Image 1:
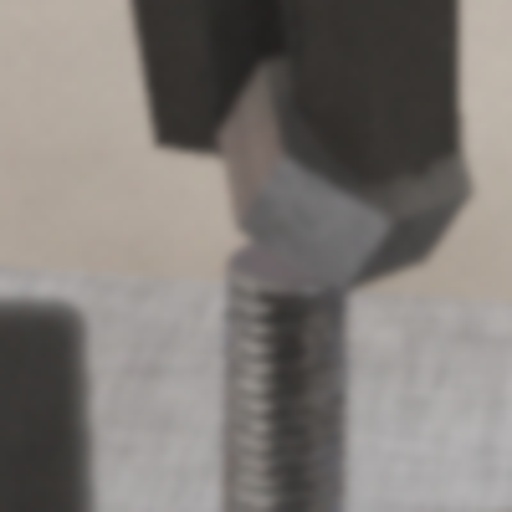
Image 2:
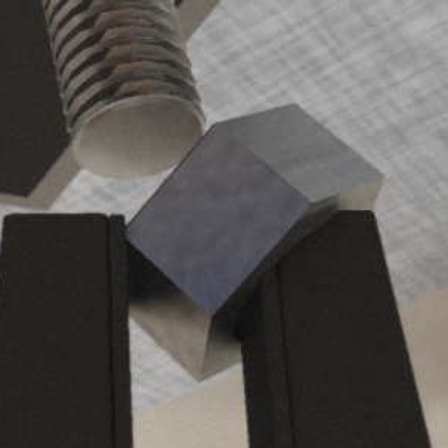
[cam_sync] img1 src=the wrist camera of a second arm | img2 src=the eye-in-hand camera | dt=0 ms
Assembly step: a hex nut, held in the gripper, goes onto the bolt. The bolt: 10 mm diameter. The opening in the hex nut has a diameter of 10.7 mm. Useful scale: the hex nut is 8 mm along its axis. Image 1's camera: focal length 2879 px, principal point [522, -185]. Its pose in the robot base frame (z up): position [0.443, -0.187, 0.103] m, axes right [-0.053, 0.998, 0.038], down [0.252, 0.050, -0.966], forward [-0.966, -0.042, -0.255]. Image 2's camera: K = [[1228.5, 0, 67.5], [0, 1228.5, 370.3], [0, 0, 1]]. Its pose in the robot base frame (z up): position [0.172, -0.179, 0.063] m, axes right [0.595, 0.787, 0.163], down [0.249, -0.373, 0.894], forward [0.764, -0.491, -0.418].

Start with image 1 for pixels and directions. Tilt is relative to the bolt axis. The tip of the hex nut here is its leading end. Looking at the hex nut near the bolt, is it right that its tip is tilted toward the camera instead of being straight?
No
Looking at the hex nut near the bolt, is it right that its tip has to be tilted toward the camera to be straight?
Yes
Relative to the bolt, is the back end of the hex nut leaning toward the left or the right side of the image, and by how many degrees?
Toward the right side, 24 degrees
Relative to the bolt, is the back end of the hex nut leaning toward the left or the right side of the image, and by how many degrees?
Toward the right side, 24 degrees
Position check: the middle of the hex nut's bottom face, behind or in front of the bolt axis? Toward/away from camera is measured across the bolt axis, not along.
in front
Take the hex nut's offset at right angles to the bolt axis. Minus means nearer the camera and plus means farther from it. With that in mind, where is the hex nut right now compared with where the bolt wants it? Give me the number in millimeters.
-2.3 mm
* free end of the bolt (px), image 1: [288, 260]
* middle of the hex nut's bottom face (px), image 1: [320, 202]
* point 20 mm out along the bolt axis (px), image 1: [292, 14]
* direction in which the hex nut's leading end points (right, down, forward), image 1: [-0.46, 0.72, 0.52]
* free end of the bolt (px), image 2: [139, 143]
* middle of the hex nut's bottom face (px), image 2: [201, 203]
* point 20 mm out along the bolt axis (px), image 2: [197, 395]
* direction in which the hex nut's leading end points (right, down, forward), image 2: [-0.66, -0.66, 0.35]
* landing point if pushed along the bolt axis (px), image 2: [184, 136]
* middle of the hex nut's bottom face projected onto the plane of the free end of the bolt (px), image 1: [319, 272]
